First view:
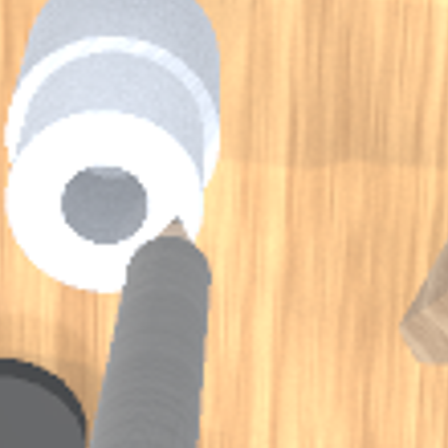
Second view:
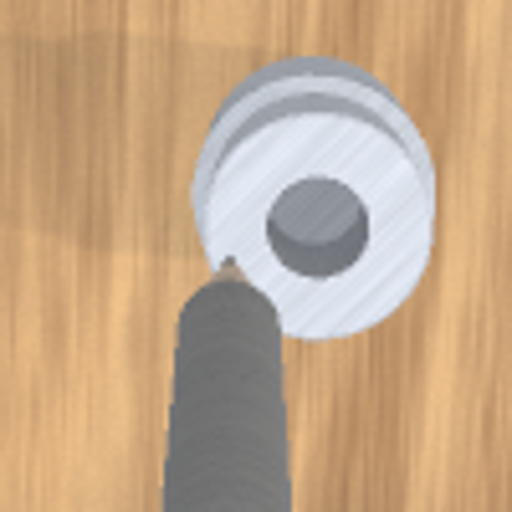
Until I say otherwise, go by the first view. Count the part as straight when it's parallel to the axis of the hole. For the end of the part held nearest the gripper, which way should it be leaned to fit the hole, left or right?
right
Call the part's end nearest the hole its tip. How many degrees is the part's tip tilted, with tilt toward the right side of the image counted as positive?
2°
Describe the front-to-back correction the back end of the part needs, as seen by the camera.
Leaning away from the camera
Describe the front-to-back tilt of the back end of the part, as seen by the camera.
Leaning toward the camera
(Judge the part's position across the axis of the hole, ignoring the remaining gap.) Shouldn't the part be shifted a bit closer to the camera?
No
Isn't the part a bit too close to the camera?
Yes
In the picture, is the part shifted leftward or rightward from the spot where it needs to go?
It's shifted rightward.
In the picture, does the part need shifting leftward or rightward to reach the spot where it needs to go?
It needs shifting leftward.
